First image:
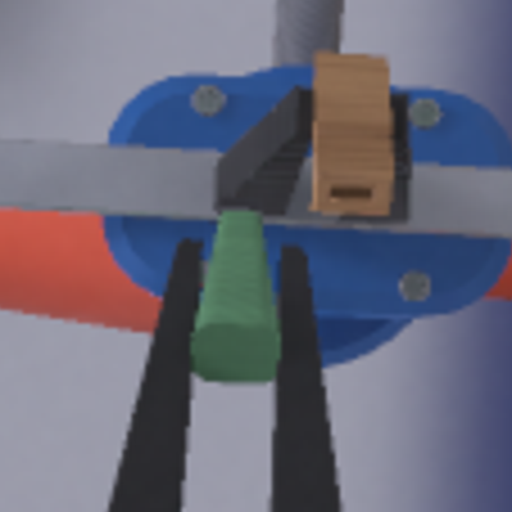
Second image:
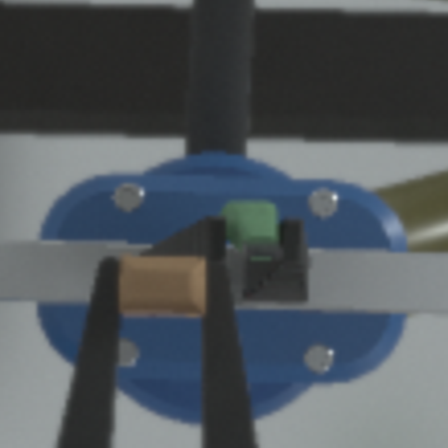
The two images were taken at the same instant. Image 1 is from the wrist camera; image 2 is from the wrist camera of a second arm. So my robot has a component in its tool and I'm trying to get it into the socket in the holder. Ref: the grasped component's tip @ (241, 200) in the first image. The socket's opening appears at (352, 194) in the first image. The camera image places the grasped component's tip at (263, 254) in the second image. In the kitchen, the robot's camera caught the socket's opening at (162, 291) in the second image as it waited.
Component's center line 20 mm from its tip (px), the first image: (238, 287)
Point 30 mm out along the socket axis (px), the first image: (356, 373)
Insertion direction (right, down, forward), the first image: [0.00, -0.57, 0.82]
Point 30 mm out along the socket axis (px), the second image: (162, 298)
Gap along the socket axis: 9.9 mm
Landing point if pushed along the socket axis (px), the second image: (268, 250)
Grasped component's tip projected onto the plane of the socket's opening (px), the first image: (244, 147)

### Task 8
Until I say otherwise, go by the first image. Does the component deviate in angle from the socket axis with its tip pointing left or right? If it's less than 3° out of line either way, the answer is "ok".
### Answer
ok

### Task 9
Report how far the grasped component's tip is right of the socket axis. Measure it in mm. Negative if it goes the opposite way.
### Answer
-10.6

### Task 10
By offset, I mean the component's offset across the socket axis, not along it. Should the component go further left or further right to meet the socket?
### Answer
right

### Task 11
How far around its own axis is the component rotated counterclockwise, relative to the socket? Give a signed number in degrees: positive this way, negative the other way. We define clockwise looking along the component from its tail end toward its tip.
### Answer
0

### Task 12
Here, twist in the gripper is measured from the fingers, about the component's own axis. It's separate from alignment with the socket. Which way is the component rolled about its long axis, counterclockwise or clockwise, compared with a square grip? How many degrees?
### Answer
0°

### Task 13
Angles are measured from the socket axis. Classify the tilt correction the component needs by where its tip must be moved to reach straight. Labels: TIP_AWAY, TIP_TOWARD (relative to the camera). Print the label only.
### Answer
TIP_TOWARD

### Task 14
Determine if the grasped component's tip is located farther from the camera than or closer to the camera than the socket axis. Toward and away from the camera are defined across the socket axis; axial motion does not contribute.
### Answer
Closer
